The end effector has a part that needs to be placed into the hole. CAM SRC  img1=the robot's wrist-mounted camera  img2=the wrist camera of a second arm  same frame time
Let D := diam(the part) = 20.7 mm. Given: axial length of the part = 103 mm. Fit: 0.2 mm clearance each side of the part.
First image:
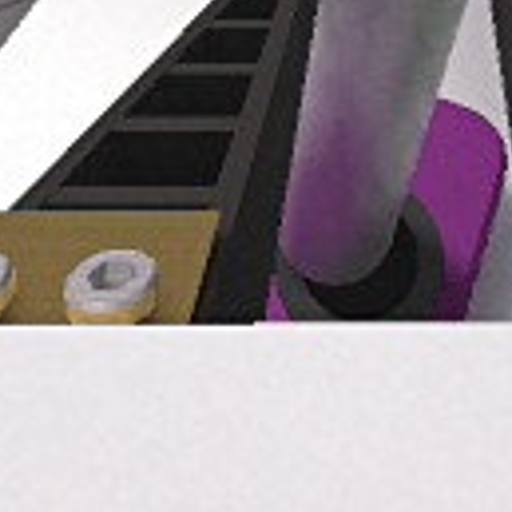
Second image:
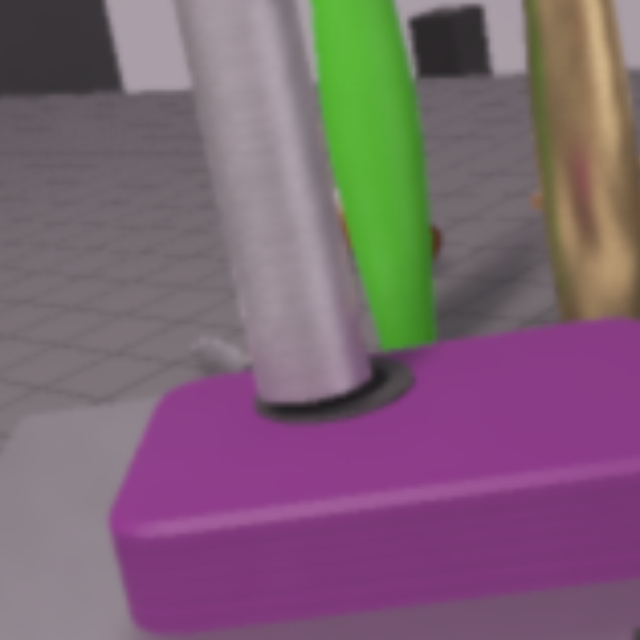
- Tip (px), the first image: (335, 224)
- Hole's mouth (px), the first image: (360, 257)
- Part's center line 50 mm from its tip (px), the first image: (374, 66)
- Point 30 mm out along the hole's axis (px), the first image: (369, 172)
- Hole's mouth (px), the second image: (333, 385)
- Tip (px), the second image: (314, 383)
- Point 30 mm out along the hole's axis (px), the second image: (304, 229)
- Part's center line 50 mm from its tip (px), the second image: (257, 109)
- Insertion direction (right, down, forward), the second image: [0.19, 0.93, 0.31]
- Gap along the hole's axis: 3.0 mm
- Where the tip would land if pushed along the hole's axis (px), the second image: (317, 399)
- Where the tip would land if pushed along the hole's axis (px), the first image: (335, 232)
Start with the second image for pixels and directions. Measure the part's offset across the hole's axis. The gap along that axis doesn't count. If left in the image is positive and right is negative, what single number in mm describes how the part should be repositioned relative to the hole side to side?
-3.2 mm
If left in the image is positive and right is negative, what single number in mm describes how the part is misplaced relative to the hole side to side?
+3.2 mm
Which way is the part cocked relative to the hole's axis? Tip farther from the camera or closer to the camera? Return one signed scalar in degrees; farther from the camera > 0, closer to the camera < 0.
-5
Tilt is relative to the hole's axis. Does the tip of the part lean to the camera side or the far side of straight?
It leans to the camera side, by 5°.
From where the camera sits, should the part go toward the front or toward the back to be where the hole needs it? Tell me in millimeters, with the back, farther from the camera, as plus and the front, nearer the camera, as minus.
+5.6 mm
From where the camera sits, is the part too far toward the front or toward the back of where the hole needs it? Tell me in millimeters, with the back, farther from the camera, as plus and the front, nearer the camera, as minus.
-5.6 mm
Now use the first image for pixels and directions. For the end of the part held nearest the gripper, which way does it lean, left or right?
right
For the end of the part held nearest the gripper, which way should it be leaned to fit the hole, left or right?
left
